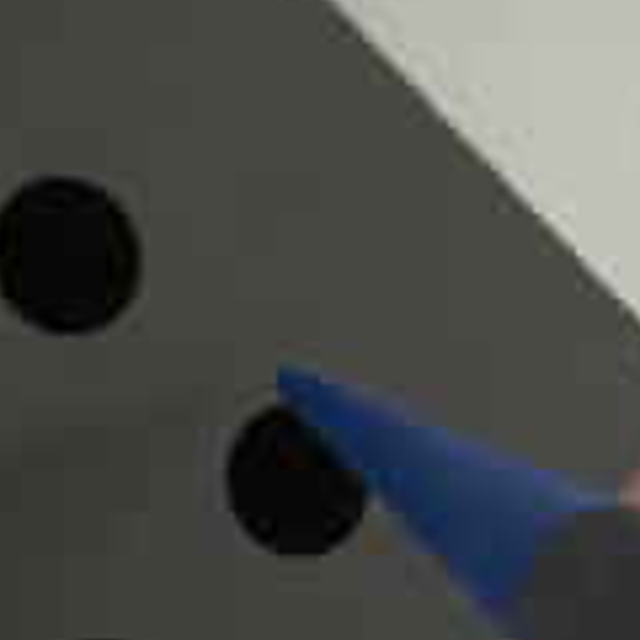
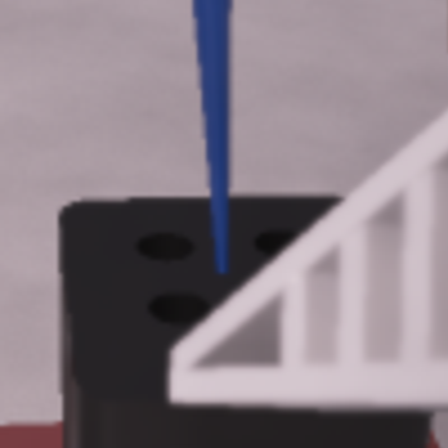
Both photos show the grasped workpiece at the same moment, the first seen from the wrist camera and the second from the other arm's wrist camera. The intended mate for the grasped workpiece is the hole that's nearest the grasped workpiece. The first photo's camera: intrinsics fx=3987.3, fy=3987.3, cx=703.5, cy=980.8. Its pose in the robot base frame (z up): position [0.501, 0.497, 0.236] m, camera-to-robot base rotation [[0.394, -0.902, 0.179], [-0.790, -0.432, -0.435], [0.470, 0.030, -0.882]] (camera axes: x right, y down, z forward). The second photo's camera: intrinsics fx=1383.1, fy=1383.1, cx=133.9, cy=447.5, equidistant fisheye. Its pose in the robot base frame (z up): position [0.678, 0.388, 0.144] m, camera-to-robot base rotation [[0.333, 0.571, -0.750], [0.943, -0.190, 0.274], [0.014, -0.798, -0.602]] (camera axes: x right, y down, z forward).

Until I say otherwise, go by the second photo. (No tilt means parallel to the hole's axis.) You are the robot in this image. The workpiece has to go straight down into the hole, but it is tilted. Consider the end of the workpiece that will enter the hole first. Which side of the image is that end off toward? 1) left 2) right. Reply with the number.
2
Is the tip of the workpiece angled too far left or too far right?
Too far right
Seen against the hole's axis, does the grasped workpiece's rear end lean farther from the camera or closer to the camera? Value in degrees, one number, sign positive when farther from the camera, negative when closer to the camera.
17
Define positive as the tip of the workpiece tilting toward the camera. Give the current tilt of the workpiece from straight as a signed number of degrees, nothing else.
17
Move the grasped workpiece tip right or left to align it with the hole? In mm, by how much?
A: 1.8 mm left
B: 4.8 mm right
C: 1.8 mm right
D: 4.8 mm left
D
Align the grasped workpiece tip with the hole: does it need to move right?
no
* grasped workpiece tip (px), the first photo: [287, 382]
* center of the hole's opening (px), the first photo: [298, 480]
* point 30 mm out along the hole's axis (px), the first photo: [576, 420]
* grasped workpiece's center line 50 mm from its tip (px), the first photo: [585, 588]
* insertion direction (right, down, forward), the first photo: [-0.47, -0.03, 0.88]
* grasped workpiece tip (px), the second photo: [222, 272]
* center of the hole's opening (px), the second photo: [179, 308]
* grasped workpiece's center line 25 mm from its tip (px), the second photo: [214, 55]
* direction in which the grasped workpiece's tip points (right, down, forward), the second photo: [0.05, 0.94, 0.34]
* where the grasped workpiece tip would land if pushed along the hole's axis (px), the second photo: [220, 312]
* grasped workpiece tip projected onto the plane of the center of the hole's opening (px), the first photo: [244, 393]
